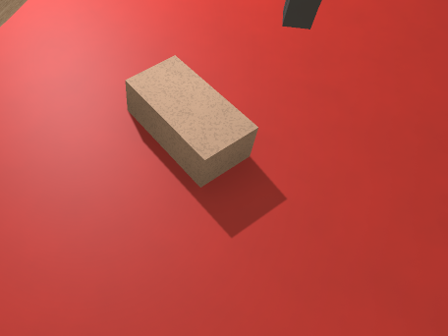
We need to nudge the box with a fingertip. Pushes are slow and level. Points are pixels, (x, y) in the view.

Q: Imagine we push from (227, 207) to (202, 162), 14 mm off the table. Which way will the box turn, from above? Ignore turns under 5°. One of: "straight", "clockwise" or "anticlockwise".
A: straight
